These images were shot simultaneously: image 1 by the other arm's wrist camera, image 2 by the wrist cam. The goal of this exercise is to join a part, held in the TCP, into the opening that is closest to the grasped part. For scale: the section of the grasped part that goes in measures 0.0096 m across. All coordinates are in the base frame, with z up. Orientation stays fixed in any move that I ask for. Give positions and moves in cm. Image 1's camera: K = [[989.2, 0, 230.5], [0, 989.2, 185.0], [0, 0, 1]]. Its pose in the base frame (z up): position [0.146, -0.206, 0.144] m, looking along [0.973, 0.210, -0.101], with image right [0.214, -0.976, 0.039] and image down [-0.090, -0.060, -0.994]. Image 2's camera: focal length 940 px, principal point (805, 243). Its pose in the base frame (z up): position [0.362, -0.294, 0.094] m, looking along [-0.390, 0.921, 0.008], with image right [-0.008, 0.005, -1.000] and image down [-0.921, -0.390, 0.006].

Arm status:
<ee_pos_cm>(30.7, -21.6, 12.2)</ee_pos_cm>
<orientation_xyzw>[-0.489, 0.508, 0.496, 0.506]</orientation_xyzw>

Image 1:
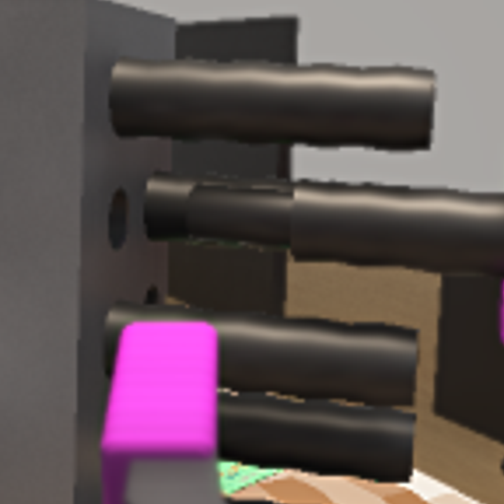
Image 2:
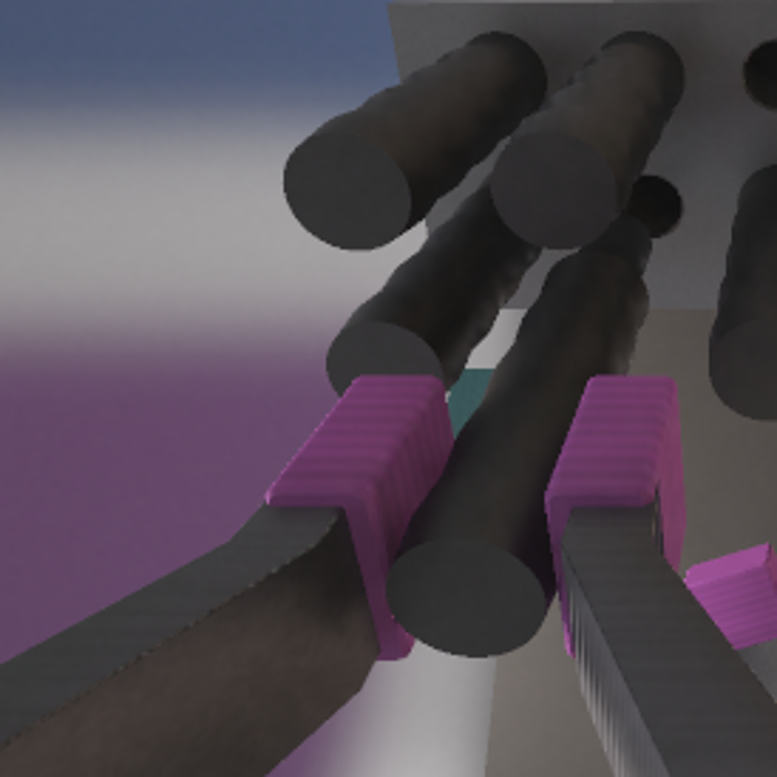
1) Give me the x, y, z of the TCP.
(30.7, -21.6, 12.2)
